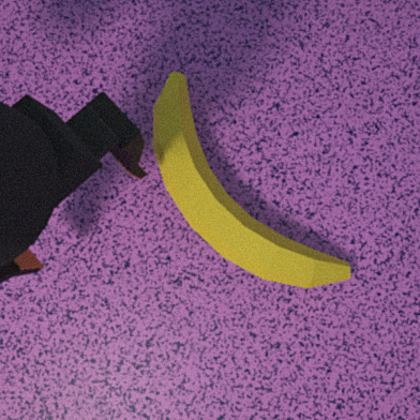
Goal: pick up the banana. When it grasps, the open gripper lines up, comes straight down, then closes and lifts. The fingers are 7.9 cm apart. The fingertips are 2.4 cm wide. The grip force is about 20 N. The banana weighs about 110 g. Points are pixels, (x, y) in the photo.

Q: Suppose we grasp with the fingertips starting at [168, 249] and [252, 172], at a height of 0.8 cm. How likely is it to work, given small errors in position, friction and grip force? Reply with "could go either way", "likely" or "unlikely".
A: likely
